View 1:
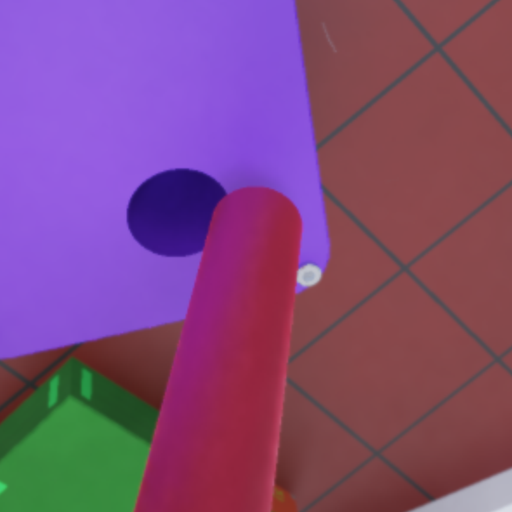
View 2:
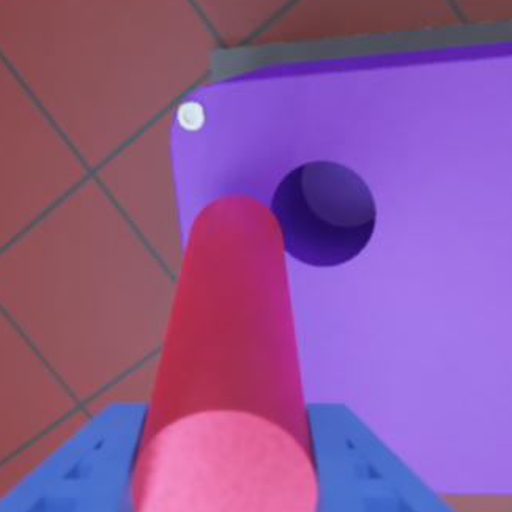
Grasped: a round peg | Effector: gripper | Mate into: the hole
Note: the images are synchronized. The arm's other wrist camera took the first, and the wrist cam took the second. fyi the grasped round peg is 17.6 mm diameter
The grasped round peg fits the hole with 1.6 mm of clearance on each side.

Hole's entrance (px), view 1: [179, 213]
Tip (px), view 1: [257, 225]
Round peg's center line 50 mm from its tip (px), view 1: [223, 405]
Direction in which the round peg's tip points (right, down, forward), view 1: [0.00, -0.39, 0.92]
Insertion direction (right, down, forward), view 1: [-0.22, -0.40, 0.89]
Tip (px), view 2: [235, 242]
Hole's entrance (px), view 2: [322, 215]
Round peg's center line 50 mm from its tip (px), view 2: [231, 333]
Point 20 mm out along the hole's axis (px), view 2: [305, 238]
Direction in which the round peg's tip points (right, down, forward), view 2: [0.00, -0.40, 0.92]
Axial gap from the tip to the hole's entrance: 12.9 mm
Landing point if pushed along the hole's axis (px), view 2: [250, 227]
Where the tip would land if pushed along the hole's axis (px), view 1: [249, 192]
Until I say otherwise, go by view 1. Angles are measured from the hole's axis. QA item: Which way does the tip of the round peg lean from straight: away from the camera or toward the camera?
The tip leans 1.9° away from the camera.
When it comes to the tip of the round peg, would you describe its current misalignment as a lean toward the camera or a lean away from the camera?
Away
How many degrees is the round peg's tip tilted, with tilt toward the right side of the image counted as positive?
12.5°
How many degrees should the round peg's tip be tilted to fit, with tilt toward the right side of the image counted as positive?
-12.5°
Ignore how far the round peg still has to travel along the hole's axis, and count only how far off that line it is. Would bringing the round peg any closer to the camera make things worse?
Yes
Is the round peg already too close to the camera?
Yes
